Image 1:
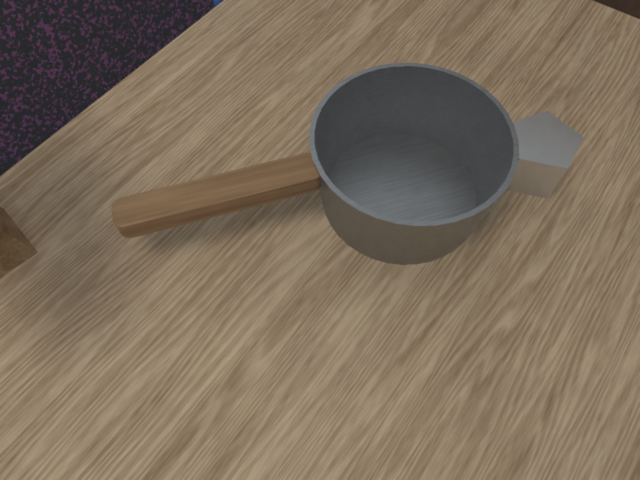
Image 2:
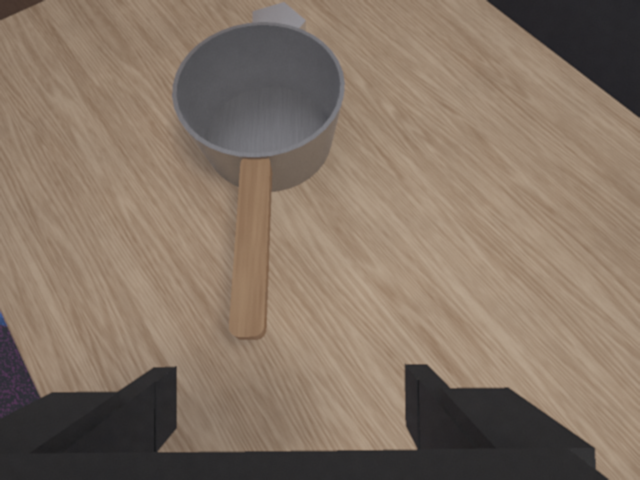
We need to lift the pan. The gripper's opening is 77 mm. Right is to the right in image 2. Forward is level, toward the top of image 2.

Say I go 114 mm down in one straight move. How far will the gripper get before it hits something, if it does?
All the way
